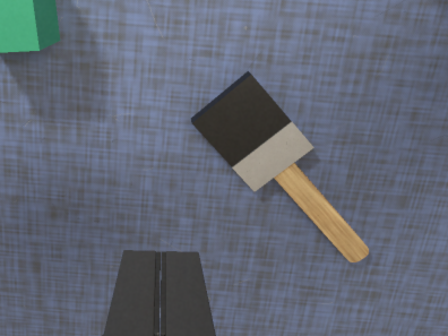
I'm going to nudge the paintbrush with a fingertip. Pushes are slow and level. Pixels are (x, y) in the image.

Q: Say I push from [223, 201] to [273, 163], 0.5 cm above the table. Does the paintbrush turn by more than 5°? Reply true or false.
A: false
